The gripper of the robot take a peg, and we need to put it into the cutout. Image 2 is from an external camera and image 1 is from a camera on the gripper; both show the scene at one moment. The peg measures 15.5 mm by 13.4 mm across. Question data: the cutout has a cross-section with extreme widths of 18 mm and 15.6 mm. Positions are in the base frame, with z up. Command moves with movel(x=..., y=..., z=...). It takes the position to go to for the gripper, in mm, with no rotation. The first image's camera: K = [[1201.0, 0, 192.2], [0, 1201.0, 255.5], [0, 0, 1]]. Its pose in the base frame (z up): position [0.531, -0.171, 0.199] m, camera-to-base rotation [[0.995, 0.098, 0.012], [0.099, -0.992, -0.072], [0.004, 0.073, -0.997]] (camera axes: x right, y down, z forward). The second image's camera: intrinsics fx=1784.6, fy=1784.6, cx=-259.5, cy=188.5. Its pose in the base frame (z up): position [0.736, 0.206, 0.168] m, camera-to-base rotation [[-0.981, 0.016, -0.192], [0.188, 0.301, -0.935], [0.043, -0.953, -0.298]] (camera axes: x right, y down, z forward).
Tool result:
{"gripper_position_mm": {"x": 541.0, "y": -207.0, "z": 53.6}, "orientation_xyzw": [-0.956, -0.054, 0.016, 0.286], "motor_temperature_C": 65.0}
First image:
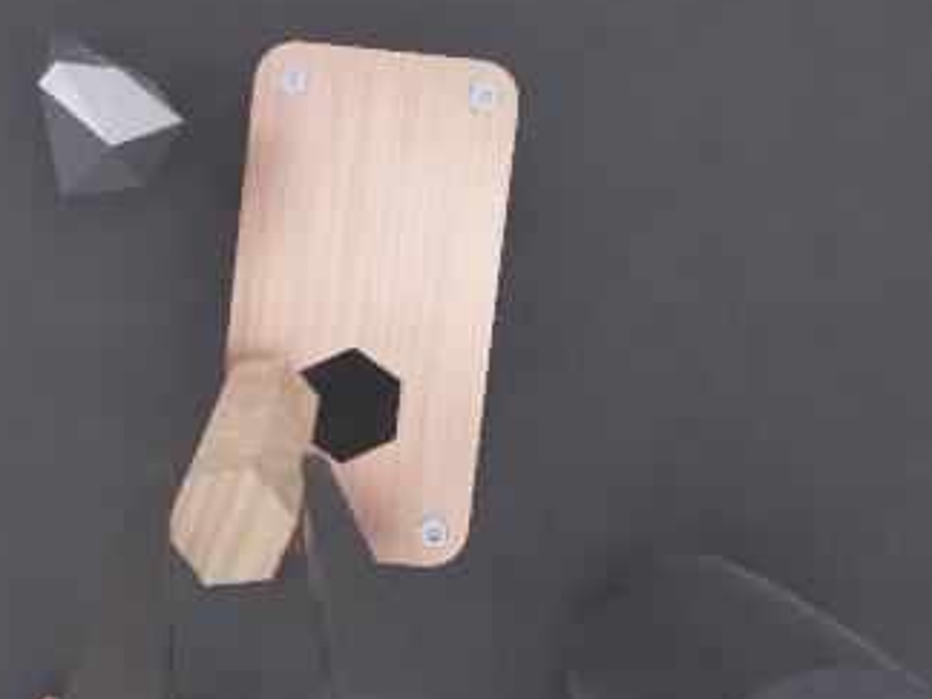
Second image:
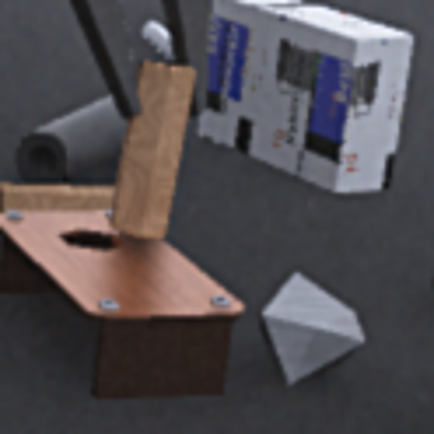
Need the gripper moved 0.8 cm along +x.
movel(x=549.0, y=-207.0, z=53.6)

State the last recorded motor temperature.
65.0 C

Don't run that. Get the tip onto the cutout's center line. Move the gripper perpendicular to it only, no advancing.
movel(x=553.1, y=-206.7, z=53.6)
